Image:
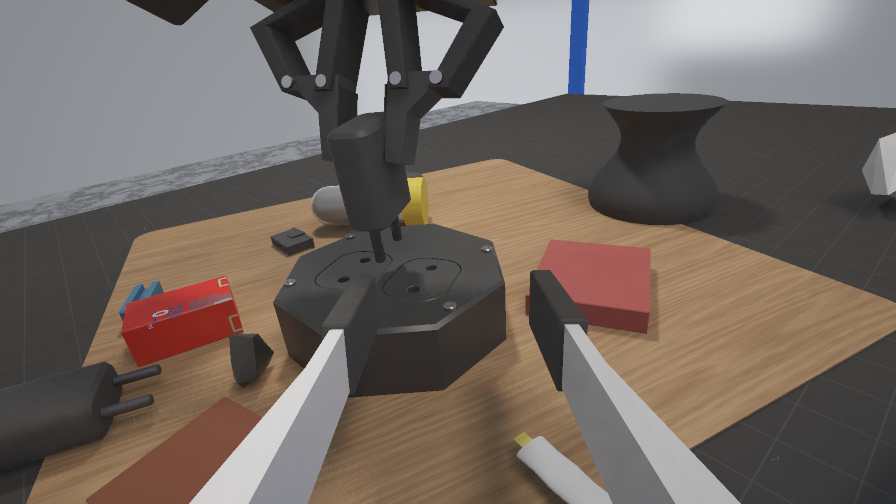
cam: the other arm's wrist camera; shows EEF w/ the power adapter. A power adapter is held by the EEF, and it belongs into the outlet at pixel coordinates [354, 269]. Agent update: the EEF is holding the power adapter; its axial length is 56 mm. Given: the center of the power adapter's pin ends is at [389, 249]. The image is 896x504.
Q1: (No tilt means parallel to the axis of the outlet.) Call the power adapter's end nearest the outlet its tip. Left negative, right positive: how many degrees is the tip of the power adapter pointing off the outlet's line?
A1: 3°
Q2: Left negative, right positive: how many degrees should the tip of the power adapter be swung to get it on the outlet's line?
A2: -3°
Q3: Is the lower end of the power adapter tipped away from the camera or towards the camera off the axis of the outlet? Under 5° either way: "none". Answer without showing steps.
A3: none
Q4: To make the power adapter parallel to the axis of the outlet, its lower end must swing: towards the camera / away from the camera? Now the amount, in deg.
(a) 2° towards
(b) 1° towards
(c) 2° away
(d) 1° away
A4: a
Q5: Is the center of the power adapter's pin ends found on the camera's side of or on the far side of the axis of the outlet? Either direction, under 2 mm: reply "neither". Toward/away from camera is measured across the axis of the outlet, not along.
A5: camera's side
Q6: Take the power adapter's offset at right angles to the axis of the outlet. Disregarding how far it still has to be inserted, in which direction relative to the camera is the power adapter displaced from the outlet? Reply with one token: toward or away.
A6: toward
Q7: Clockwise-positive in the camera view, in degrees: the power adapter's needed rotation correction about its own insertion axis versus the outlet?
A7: 4°
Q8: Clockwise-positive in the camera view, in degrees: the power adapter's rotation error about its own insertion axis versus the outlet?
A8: -4°
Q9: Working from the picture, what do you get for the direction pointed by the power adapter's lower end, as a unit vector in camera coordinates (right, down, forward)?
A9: [0.13, 0.86, 0.49]
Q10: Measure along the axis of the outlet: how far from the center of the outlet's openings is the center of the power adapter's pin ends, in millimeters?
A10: 11.0 mm
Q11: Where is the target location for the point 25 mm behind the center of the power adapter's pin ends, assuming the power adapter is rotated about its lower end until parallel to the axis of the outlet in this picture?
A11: [381, 195]
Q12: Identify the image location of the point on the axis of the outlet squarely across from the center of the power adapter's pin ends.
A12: [350, 247]
